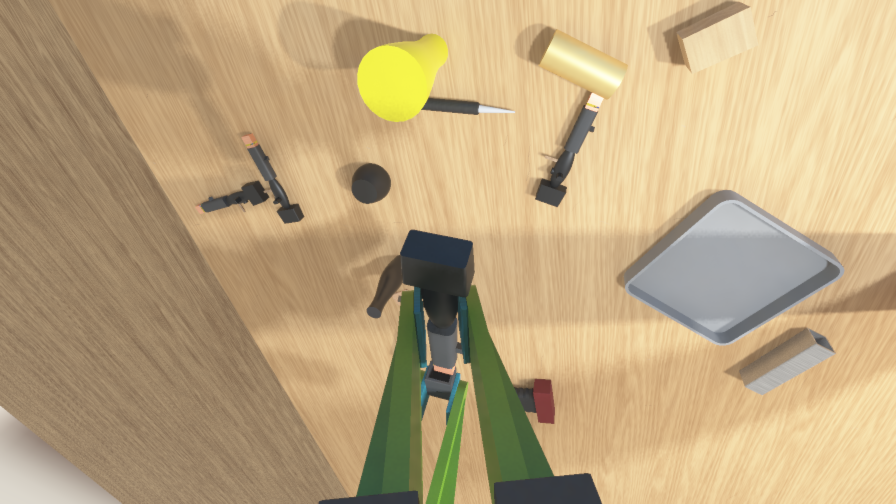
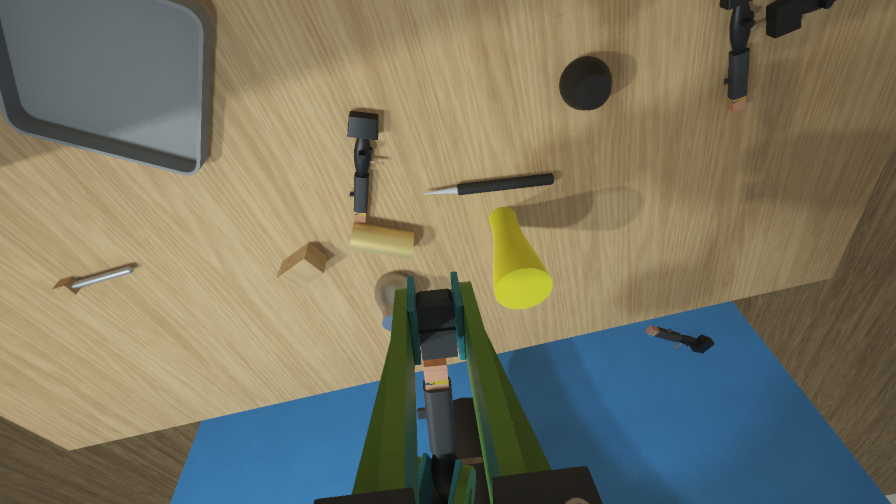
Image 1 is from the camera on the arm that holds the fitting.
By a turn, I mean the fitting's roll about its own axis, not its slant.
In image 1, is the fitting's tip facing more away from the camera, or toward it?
Away
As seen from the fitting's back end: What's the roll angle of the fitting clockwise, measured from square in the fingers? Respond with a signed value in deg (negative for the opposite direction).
20
